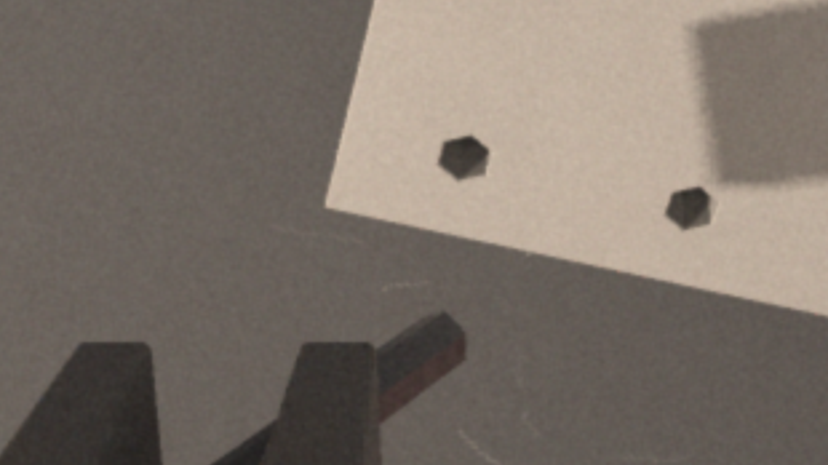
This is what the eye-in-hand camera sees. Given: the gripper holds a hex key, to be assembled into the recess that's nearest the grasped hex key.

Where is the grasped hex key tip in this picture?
[446, 336]
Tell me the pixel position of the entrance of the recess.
[465, 158]
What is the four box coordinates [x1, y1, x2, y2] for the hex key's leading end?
[425, 310, 468, 362]
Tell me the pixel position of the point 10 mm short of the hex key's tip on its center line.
[383, 382]
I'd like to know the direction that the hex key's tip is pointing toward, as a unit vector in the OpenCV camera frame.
[0.52, -0.20, 0.83]
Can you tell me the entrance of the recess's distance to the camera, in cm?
20.5 cm
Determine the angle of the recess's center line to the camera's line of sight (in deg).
34.2 degrees
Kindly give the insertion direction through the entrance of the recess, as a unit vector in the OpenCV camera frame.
[-0.02, -0.40, 0.92]
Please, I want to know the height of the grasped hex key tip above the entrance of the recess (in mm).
33.5 mm
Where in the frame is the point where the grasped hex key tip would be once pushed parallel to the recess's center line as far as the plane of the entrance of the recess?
[471, 152]
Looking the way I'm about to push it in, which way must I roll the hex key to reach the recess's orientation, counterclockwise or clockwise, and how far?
Clockwise, 15.5°.
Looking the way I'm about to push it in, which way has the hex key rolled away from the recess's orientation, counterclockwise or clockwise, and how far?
Counterclockwise, 15.5°.
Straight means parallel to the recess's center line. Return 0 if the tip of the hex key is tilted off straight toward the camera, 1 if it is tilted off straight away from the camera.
1
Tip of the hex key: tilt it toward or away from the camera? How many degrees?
Toward, 4.3°
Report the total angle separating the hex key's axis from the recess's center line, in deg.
33.4 degrees
